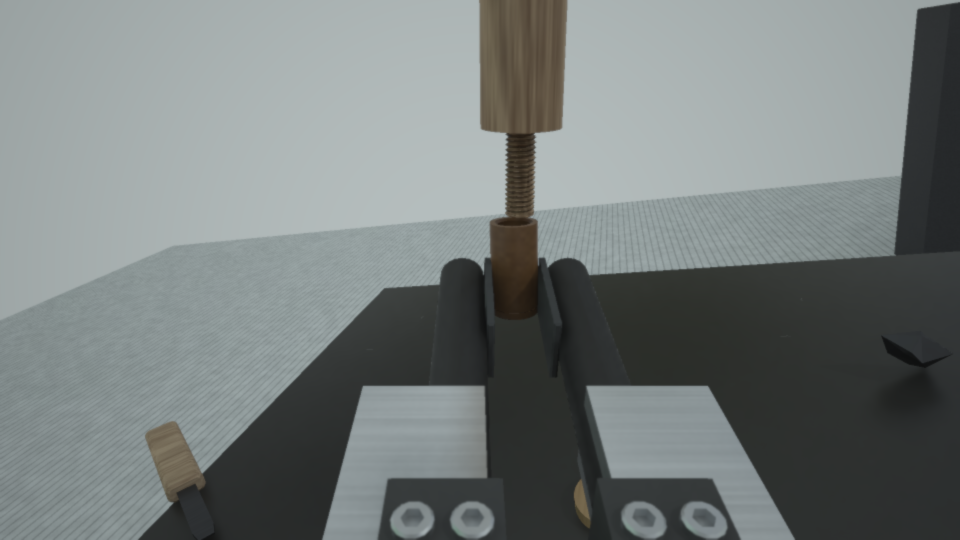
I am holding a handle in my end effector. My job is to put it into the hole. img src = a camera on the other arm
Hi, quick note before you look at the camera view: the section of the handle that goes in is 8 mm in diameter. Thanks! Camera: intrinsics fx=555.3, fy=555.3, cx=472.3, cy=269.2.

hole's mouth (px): [513, 221]
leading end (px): [519, 214]
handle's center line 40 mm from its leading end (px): [522, 52]
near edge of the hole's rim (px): [513, 225]
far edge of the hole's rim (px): [513, 217]
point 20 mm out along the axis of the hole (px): [512, 144]
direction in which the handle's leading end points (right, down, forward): [0.01, 0.93, 0.37]
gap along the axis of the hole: 0.0017 m
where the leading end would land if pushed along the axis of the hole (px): [519, 220]
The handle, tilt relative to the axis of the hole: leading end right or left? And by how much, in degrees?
left, 1 deg
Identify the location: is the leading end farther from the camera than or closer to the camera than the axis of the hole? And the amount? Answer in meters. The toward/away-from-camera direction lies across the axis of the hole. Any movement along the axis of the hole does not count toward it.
farther, 0.0013 m
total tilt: 4 deg
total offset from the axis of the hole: 0.0021 m
